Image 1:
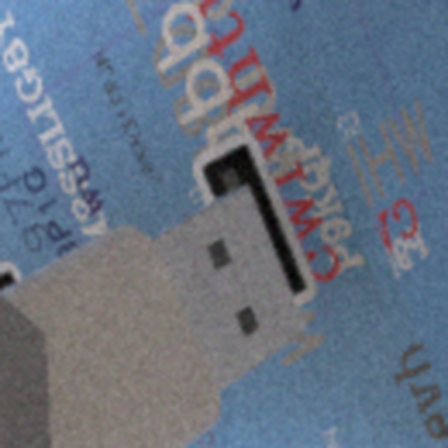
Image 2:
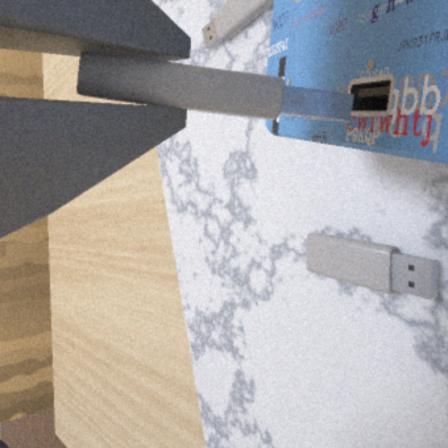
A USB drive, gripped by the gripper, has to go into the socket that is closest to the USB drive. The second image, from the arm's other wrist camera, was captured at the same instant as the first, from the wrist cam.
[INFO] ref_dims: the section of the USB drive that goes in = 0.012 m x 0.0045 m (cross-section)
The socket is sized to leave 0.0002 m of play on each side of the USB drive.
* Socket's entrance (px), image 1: (254, 228)
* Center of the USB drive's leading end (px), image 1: (257, 266)
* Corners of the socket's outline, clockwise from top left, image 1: (200, 166), (247, 141), (308, 290), (260, 307)
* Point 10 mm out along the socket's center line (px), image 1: (180, 277)
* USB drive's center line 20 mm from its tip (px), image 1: (84, 378)
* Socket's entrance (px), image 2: (368, 96)
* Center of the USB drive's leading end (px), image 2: (335, 108)
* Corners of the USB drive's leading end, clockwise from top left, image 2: (322, 96), (355, 94), (350, 122), (318, 120)
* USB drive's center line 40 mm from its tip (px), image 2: (109, 79)
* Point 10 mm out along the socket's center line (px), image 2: (310, 92)
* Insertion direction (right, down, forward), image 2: [1.00, 0.08, 0.03]
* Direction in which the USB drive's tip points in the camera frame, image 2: [0.99, 0.12, 0.05]
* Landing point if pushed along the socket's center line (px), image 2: (359, 110)
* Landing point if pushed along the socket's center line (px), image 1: (288, 245)
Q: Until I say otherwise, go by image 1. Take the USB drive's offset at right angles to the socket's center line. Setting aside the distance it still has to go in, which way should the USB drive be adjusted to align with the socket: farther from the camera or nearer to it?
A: Farther
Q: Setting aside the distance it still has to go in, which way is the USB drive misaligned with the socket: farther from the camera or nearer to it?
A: Nearer
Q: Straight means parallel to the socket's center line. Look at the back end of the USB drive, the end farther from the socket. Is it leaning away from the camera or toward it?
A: Away
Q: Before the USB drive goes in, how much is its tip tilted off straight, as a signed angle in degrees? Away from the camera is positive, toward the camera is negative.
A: -3°
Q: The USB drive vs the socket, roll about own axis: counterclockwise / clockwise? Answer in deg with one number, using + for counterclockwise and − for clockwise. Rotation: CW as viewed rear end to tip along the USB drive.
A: 0
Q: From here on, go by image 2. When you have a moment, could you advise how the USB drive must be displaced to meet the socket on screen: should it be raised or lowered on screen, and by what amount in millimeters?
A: Raised, 2.5 mm
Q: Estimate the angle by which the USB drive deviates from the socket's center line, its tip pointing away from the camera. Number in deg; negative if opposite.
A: 1
